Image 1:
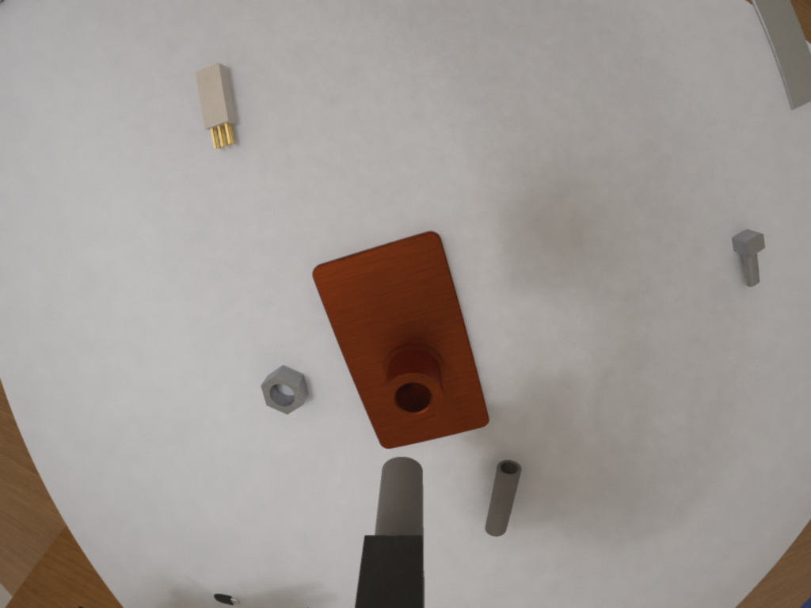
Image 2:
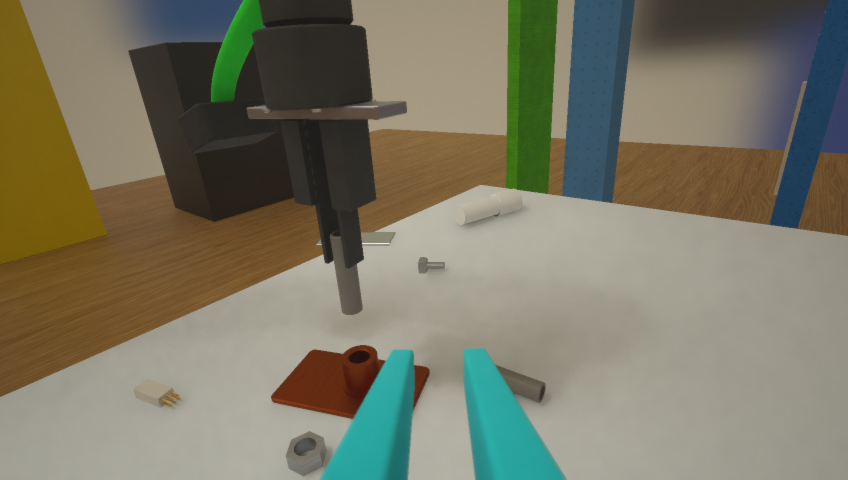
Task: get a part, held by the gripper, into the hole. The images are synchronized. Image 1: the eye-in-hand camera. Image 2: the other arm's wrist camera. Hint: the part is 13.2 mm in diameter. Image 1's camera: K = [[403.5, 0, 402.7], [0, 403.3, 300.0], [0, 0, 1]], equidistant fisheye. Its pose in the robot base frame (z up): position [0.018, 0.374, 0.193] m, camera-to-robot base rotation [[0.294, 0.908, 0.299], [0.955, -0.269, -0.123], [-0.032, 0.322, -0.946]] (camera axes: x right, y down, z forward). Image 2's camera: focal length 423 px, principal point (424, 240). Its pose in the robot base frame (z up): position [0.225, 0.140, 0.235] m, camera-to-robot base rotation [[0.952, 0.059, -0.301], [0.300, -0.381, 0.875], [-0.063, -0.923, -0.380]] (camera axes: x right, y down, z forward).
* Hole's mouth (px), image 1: (413, 399)
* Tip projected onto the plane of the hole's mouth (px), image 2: (359, 360)
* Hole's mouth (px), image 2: (359, 356)
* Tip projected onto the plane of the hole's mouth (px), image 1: (405, 405)
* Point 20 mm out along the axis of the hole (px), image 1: (412, 429)
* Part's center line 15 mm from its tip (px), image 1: (400, 505)
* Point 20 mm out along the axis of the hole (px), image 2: (355, 331)
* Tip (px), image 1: (402, 471)
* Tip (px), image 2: (352, 309)
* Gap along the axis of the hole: 39.3 mm
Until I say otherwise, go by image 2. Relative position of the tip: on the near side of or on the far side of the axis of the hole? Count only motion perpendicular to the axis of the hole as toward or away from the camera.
Near side
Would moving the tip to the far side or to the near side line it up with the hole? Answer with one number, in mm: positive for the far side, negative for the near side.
4.4
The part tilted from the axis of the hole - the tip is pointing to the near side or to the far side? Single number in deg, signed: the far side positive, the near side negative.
0
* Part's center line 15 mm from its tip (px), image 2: (349, 288)
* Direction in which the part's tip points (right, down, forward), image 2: [0.06, 0.92, 0.38]
